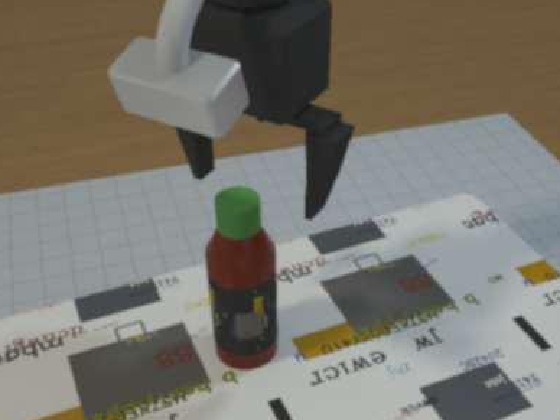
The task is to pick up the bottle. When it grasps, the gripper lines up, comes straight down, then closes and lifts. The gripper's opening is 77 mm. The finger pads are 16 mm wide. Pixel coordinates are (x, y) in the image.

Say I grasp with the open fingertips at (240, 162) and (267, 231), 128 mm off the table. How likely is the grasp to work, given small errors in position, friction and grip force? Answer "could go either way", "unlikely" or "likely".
could go either way
